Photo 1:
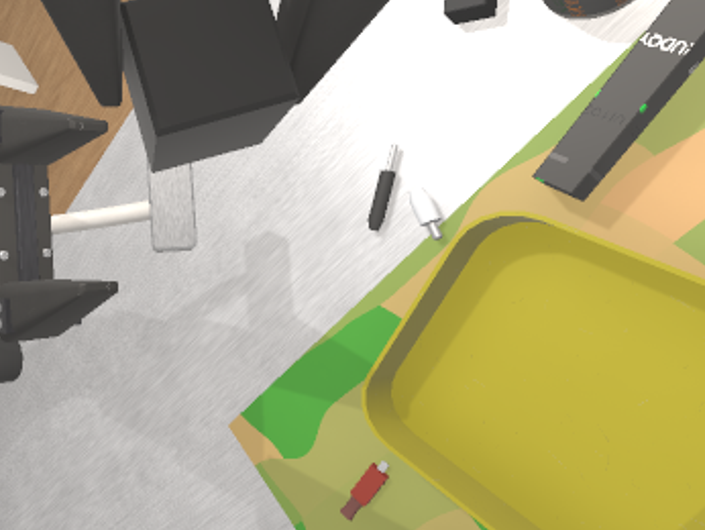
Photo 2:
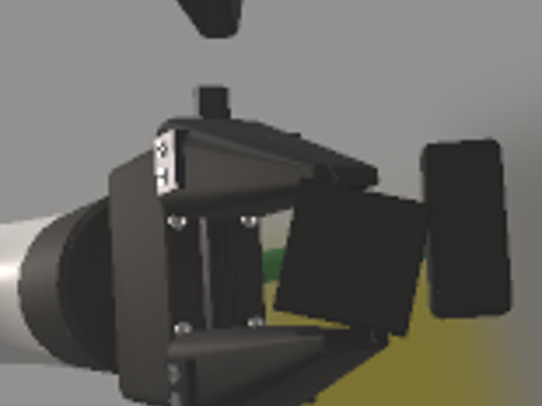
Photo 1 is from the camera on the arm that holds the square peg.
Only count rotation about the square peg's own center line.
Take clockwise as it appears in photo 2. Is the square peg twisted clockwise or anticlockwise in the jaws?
clockwise
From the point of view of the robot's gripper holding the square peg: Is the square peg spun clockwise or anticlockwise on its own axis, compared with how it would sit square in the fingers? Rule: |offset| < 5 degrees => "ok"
anticlockwise
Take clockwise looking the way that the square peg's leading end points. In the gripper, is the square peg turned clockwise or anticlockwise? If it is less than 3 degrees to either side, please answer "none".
anticlockwise
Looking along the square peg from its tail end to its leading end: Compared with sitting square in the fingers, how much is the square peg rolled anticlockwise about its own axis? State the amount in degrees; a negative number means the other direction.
+15
